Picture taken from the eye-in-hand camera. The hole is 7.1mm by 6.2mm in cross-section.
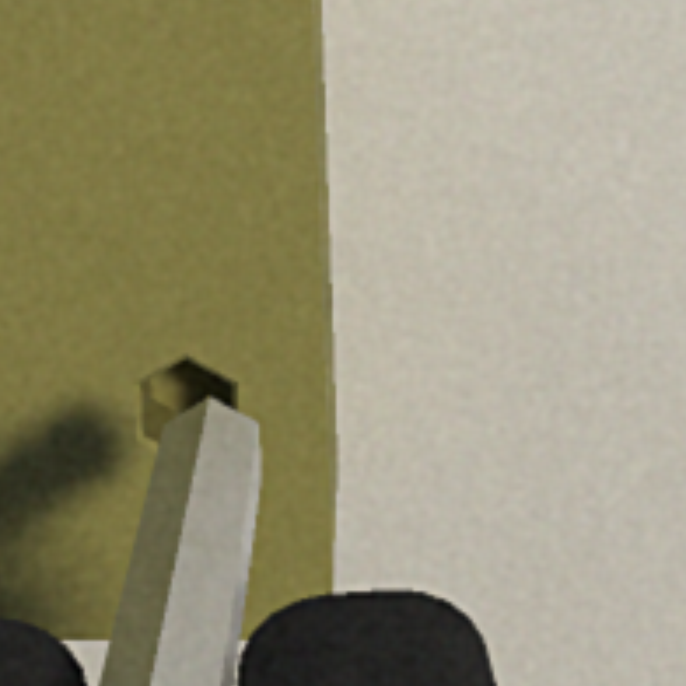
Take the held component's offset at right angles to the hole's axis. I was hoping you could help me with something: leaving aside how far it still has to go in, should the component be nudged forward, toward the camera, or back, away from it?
back
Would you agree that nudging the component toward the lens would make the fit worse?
Yes
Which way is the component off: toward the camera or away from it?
Toward the camera, 4.2 mm.
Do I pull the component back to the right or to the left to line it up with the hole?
left
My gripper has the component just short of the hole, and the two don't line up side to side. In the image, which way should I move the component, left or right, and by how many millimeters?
Left, 2.1 mm
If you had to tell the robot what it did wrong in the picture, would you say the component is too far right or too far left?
I'd say it's too far right.
